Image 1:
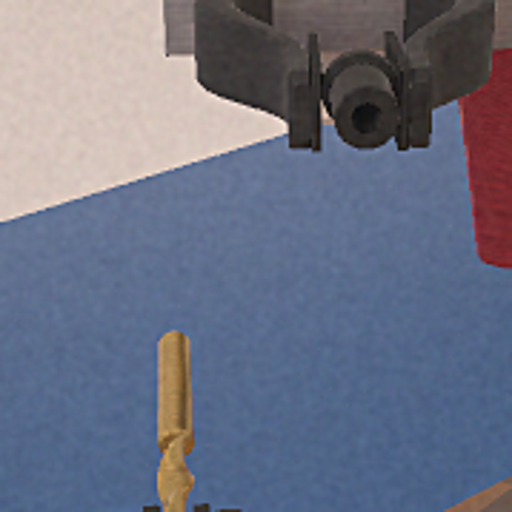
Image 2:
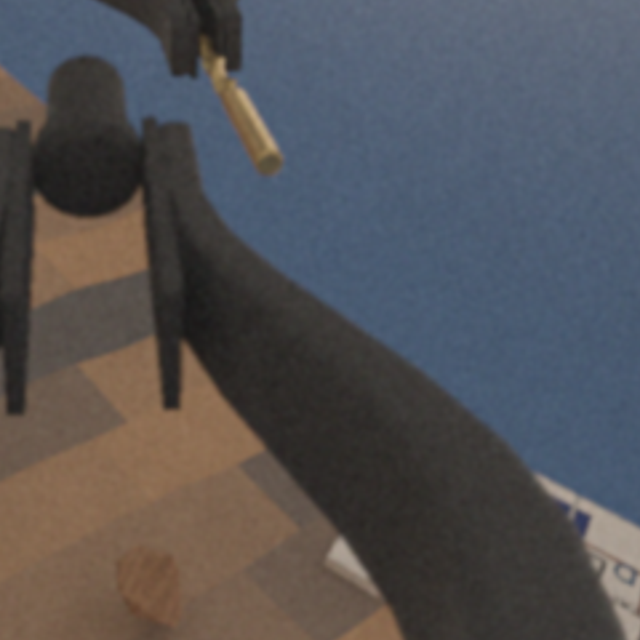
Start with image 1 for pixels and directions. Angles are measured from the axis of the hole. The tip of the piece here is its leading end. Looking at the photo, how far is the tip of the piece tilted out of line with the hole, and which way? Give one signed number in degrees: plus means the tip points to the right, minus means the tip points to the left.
-4.7°
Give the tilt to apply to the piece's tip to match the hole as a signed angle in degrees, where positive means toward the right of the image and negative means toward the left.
+4.7°
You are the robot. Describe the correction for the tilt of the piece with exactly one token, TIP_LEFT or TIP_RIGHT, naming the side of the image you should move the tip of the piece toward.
TIP_RIGHT
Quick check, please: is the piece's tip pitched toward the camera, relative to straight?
Yes
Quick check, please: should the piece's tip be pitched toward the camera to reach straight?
No
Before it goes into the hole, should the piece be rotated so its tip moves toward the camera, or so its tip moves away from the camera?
It should be rotated so its tip moves away from the camera.
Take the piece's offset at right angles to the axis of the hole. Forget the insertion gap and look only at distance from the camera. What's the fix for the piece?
Move it toward the camera.
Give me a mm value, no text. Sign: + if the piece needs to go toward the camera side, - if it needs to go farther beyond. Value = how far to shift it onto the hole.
29.7
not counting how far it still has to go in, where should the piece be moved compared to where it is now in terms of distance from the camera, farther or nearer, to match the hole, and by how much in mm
nearer, 29.7 mm
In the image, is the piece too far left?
Yes
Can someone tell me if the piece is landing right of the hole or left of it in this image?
It's landing left of it.
